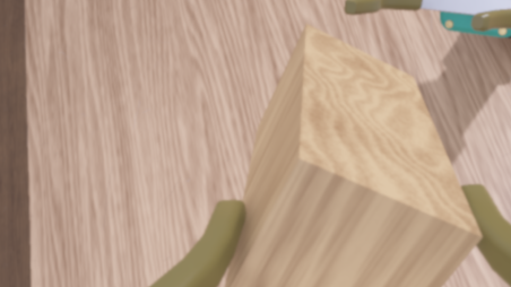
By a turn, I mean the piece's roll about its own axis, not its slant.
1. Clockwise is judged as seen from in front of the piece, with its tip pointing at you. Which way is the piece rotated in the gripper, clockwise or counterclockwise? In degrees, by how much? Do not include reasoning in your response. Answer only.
31 degrees counterclockwise
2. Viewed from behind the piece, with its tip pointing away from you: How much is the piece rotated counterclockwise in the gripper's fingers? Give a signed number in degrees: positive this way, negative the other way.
-31
